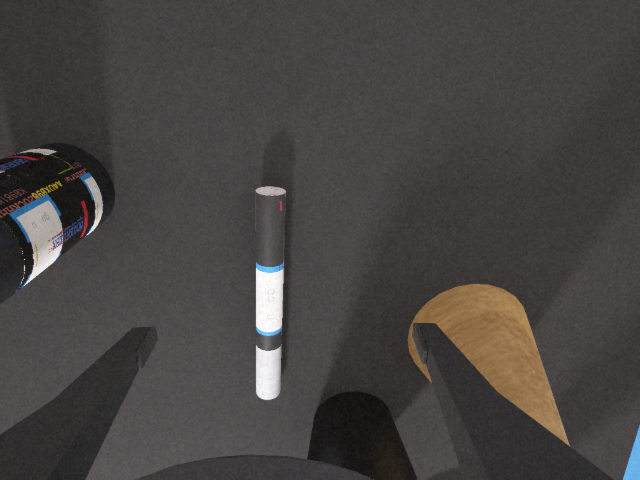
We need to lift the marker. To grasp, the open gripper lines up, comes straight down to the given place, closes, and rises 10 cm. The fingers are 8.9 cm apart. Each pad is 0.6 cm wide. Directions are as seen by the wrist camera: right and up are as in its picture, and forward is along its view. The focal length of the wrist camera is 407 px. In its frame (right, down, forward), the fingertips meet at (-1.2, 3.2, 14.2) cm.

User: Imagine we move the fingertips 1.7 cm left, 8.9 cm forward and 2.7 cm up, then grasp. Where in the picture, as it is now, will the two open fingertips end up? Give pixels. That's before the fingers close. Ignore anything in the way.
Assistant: (190, 249) and (347, 247)

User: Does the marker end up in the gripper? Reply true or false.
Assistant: true

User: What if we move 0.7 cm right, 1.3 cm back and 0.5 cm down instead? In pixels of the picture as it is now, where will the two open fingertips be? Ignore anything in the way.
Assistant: (164, 358) and (445, 353)

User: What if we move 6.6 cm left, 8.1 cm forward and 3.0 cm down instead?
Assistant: (95, 354) and (259, 351)

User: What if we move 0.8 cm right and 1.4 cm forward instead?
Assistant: (194, 323) and (425, 320)

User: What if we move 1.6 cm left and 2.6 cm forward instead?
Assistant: (144, 319) and (360, 316)

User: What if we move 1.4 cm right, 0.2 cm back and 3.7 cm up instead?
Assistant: (194, 227) and (452, 224)

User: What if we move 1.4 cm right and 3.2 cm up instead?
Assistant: (196, 241) and (451, 238)

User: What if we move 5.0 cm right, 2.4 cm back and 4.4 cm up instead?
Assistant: (297, 197) and (602, 194)

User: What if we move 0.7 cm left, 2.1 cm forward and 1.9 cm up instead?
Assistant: (160, 273) and (383, 271)
